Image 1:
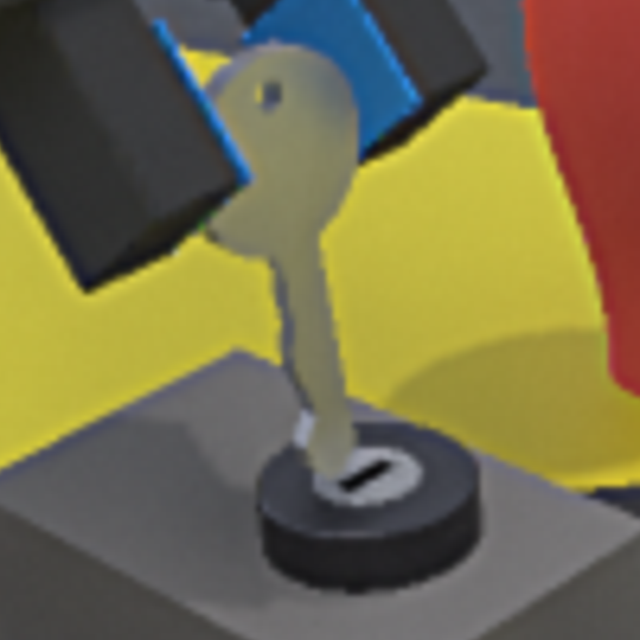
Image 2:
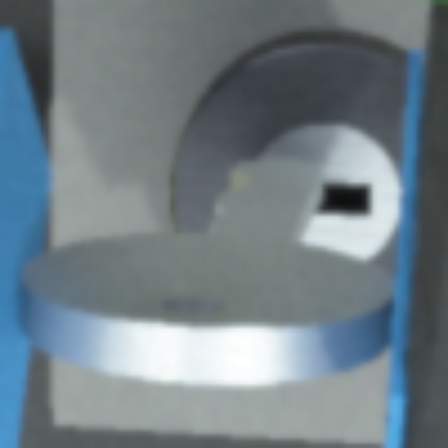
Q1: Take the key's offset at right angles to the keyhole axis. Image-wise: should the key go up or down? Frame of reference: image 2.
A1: Down

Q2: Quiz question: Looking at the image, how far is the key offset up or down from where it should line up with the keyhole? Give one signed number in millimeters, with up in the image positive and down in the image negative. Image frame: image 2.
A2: +3 mm

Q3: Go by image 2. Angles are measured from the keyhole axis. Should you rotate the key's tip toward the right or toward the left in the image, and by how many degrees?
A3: Toward the left, 3°

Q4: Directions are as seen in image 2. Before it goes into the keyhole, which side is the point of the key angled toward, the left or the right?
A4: It's angled toward the right.

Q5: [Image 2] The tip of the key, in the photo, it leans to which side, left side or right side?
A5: right

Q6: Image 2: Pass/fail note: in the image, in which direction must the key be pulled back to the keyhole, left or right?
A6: Right

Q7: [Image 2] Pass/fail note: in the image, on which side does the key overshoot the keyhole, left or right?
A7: Left

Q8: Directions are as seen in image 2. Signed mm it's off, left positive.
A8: 4 mm

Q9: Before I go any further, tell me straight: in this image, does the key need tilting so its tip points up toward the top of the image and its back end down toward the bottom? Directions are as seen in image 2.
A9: Yes
